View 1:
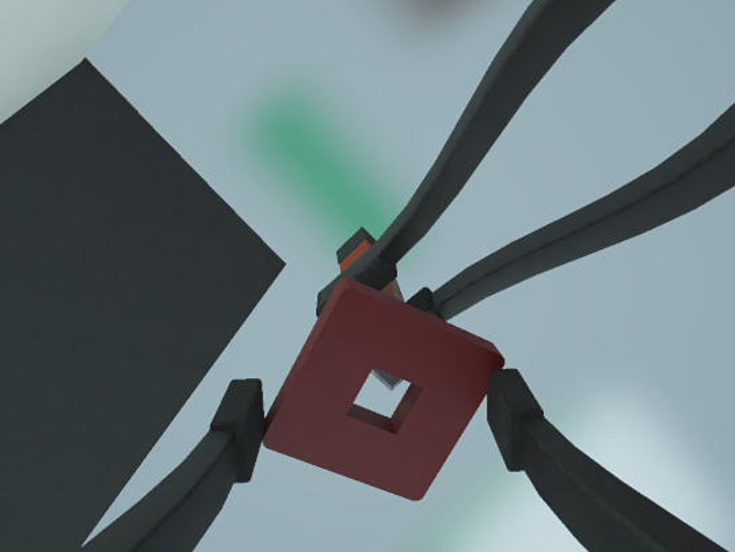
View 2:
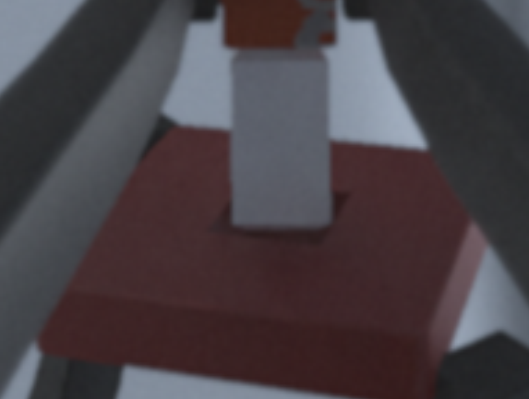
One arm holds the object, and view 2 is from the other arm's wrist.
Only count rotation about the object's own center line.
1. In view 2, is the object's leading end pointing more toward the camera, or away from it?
Toward
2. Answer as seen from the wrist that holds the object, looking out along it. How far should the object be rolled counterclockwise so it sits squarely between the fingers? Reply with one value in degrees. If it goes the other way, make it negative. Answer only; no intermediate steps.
30
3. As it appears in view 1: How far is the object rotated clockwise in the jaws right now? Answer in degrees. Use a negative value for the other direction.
30
